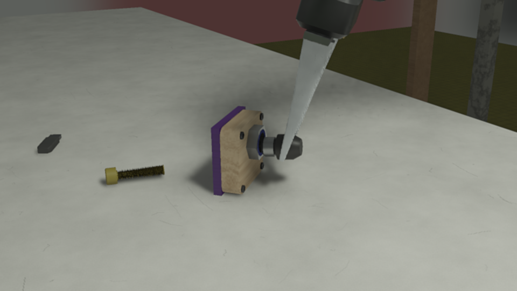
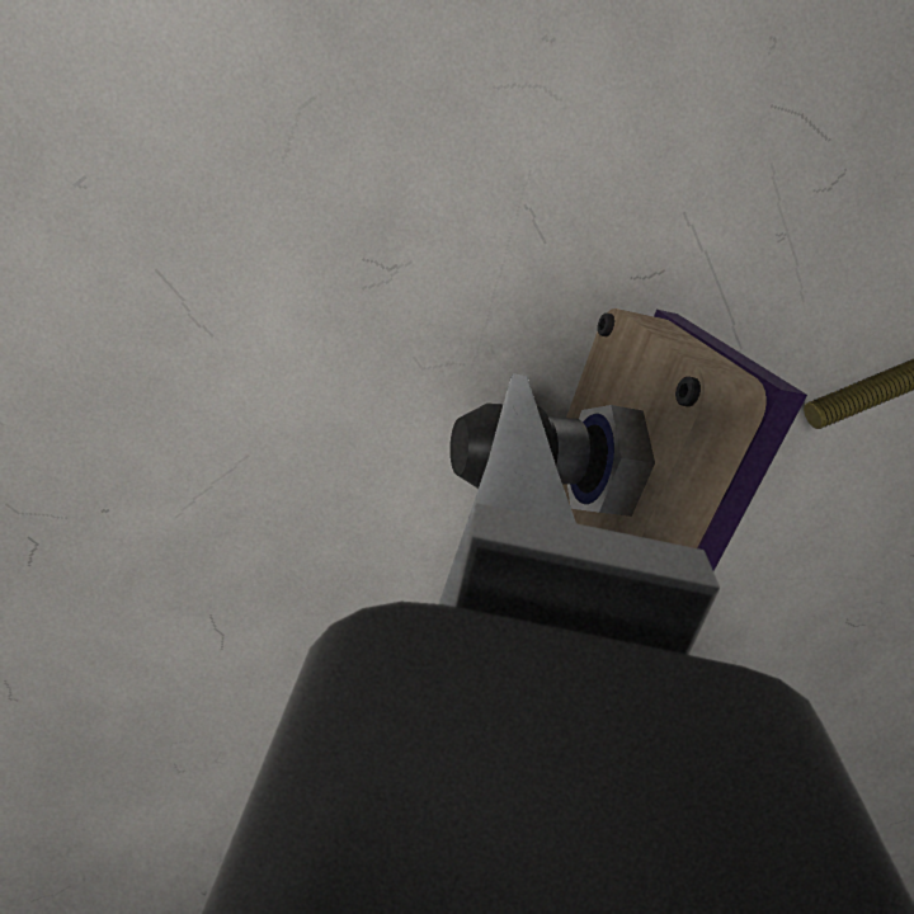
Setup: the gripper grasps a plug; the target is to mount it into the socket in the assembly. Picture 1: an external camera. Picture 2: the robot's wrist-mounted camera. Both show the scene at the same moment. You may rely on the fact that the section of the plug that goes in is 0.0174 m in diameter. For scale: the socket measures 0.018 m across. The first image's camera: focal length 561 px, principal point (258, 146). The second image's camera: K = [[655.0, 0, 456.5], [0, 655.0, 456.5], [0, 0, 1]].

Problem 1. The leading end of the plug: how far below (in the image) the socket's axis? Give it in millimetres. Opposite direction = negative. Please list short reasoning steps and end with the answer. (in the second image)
Leading end at (582, 451), socket at (590, 458)
Gap along the axis ≈ 0.8 mm
Pushed straight in, it lands at (584, 452)
Its miss has a component of 5.8 px toward the top of the picture
Scale that way ≈ 3.82 px/mm
Offset = 5.8 / 3.82 = 1.5 mm
Final answer: -1.5
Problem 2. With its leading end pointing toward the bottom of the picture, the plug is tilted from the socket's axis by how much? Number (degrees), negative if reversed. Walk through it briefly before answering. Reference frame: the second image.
Leading end at (582, 451)
30 mm back along its center line: (475, 447)
If it were straight, that would be at (475, 435)
The difference has a component of 11.2 px toward the bottom of the picture
At about 3.99 px/mm, that's 11.2 / 3.99 = 2.8 mm
Its tail end leans asin(2.8 / 30) = 5° that way, so its leading end points toward the top of the picture
Final answer: -5
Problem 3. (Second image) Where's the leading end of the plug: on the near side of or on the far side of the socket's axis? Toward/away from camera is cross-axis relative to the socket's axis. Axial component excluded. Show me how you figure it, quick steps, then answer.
The second image: leading end at (582, 451), socket at (590, 458)
The first image: leading end at (262, 146), socket at (261, 142)
Let g be the gap along the axis, d the offset away from the second image's camera, and s the offset downward in the second image
s ≈ -1.5 mm
In the second image it looks 2.3 mm out along the axis: 0.89 g + 0.47 d = 2.3
In the first image it looks 3.5 mm across the axis (down is positive): 0.69 d - 0.72 s = 3.5
Solving: g = 0.7 mm, d = 3.5 mm
Final answer: Far side
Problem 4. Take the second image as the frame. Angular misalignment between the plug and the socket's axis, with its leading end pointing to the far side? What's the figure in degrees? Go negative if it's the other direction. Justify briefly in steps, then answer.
If it were straight, the plug would be seen about 63° from end-on
It's seen about 61° from end-on
Its tail end leans 63 - 61 = 2° to the near side, so its leading end points to the far side
Final answer: 2
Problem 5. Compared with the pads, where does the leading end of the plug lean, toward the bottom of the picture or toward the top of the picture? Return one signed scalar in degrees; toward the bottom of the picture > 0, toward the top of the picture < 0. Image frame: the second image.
0
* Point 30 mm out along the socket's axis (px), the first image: (294, 146)
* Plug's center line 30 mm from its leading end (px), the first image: (296, 147)
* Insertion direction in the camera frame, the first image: [-0.95, -0.10, 0.29]
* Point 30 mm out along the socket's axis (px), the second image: (481, 442)
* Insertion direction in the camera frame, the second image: [0.95, 0.13, 0.28]
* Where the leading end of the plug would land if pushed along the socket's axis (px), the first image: (261, 146)
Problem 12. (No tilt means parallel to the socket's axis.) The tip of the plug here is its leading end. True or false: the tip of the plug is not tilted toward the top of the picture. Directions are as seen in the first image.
True
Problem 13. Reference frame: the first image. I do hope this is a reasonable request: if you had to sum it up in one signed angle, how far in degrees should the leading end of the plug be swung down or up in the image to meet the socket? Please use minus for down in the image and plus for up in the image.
+5°
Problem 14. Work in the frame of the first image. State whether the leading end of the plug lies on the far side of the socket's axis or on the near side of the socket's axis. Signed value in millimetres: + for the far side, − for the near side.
1.5
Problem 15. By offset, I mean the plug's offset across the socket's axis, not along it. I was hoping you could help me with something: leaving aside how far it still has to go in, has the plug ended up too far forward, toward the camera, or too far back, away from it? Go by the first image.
back
